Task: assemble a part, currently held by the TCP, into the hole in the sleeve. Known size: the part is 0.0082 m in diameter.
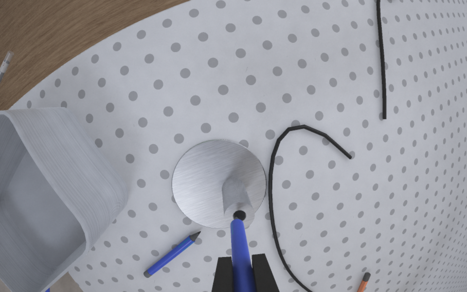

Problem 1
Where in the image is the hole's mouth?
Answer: (239, 216)

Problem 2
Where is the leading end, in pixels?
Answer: (236, 217)

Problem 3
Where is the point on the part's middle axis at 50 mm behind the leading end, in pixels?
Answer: (241, 260)

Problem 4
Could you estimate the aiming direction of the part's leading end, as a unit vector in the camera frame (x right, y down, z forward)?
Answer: [-0.04, -0.09, 0.99]

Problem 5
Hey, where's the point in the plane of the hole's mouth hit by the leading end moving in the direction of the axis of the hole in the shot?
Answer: (235, 214)

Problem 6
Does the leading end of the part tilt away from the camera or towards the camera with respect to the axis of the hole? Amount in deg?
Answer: away, 5 degrees

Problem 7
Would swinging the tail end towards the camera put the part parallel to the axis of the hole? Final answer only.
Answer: no

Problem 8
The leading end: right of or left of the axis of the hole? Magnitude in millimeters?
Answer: left, 2 mm

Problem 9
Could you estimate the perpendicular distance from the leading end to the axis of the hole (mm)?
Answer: 3 mm
